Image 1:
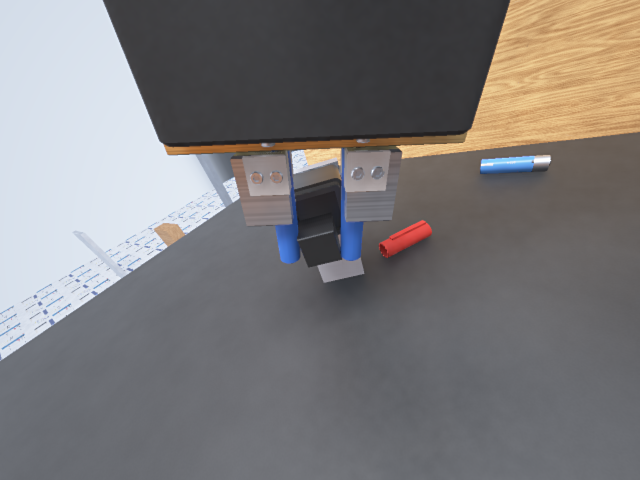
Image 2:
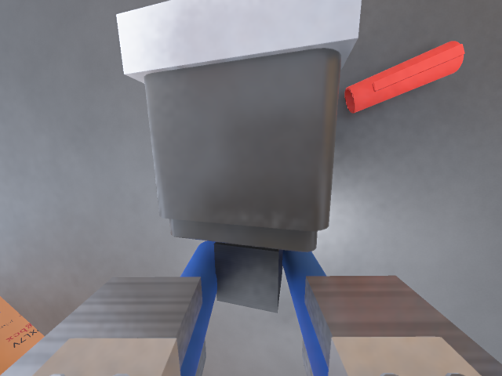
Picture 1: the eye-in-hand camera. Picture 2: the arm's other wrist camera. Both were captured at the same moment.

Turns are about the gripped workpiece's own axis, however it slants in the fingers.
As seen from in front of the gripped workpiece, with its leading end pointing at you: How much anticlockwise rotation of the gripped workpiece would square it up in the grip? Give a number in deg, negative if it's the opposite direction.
14
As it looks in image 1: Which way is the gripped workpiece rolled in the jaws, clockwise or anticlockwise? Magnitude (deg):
Anticlockwise, 14°
